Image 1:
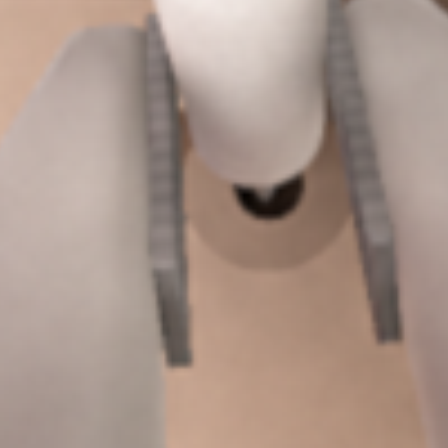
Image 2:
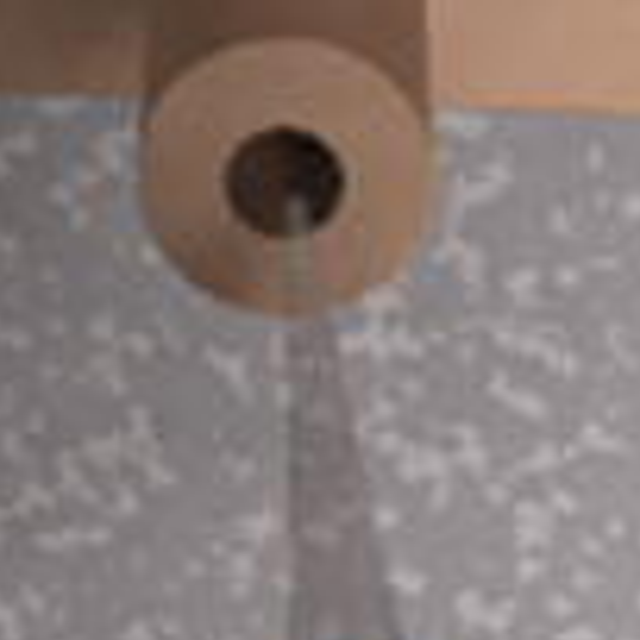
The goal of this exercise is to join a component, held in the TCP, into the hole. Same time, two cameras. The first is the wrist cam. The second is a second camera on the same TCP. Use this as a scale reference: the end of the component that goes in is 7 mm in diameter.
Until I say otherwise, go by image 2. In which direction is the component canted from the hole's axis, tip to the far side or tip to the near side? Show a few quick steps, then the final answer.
Tip at [295, 206]
20 mm back along its center line: [327, 479]
If it were straight, that would be at [292, 401]
The difference has a component of 88.2 px to the far side
At about 14.81 px/mm, that's 88.2 / 14.81 = 6.0 mm
Its tail end leans asin(6.0 / 20) = 17° that way, so its tip points to the near side
=> Near side

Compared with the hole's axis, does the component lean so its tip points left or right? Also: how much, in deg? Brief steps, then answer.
Tip at [295, 206]
20 mm back along its center line: [327, 479]
If it were straight, that would be at [292, 401]
The difference has a component of 37.1 px right
At about 17.22 px/mm, that's 37.1 / 17.22 = 2.2 mm
Its tail end leans asin(2.2 / 20) = 6° that way, so its tip points left
=> Left, 6°

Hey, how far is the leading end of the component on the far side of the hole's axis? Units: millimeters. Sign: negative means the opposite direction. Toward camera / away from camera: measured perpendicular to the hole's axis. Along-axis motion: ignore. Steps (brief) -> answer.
Tip at [295, 206], hole at [284, 183]
Gap along the axis ≈ 3.2 mm
Pushed straight in, it lands at [295, 178]
Its miss has a component of 5.7 px to the near side
Scale that way ≈ 15.04 px/mm
Offset = 5.7 / 15.04 = 0.4 mm
=> -0.4
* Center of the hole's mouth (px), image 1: [269, 185]
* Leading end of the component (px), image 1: [265, 193]
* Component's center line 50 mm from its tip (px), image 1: [252, 84]
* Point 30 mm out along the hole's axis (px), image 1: [298, 225]
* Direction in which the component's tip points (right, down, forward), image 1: [0.07, 0.14, 0.99]
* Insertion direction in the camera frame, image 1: [-0.03, -0.16, 0.99]
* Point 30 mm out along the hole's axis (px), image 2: [279, 480]
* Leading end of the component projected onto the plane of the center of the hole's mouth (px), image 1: [262, 189]

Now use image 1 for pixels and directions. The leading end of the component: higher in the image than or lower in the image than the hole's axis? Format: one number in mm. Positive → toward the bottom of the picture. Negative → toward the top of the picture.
0.4
